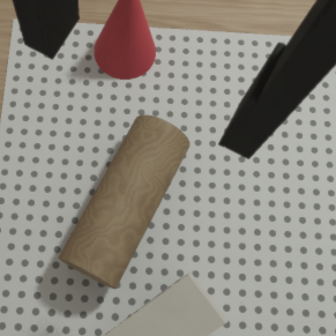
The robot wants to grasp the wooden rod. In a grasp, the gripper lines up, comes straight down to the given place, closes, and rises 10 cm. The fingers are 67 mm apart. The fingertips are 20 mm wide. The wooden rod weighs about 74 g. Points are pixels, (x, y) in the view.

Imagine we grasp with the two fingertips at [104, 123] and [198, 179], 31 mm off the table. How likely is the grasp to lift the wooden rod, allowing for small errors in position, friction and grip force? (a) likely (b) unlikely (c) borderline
c
